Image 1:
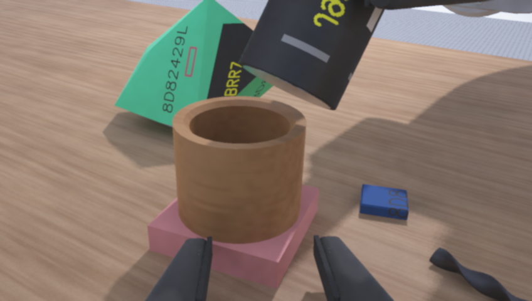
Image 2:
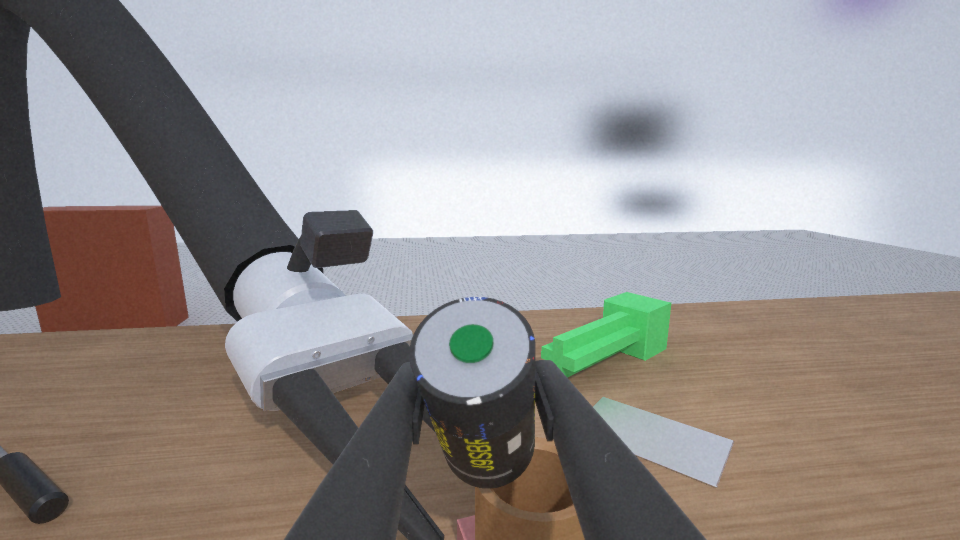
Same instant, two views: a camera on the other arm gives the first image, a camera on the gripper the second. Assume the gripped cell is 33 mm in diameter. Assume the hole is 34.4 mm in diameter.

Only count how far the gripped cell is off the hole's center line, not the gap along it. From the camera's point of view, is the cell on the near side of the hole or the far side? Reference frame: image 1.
The near side.
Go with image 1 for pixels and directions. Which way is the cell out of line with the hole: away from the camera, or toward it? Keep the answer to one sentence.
It is out of line toward the camera.
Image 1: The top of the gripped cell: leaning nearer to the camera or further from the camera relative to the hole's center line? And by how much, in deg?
23° further
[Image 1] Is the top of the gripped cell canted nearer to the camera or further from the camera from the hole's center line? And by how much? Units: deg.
23° further
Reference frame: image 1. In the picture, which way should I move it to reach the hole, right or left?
left
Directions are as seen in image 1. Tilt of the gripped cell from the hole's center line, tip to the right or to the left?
Left
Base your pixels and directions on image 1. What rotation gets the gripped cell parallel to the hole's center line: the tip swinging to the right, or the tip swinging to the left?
Right
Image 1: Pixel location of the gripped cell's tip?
[286, 87]
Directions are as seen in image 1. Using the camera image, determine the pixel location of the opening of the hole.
[240, 119]
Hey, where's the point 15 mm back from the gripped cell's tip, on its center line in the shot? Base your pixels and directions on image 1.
[307, 43]
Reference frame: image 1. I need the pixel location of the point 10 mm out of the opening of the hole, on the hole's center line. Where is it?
[240, 91]
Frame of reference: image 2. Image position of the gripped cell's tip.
[488, 440]
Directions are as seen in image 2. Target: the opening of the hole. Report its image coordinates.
[535, 473]
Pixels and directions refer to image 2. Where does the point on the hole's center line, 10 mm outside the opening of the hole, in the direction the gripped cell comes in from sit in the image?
[536, 449]
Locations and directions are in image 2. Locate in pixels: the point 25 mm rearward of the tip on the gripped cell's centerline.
[483, 408]
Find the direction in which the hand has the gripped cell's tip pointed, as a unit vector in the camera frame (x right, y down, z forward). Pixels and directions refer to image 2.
[0.09, 0.68, 0.72]
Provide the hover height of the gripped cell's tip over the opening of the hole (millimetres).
15
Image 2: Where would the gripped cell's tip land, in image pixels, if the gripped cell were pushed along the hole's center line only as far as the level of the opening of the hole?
[488, 476]
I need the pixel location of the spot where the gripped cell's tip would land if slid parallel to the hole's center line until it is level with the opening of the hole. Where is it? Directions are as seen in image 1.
[284, 132]
